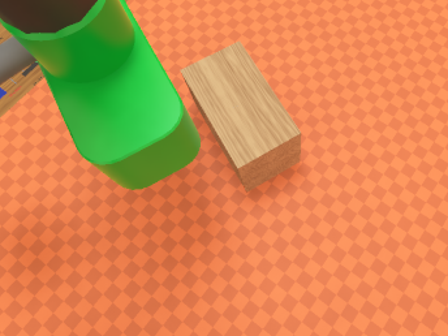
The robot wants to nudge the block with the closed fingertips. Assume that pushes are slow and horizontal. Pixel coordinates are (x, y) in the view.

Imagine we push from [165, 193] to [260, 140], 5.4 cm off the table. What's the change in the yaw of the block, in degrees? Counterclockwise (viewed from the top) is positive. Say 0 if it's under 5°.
28

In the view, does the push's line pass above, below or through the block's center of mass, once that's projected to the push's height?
Below it

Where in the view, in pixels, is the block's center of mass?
[243, 118]

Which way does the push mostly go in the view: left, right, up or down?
right
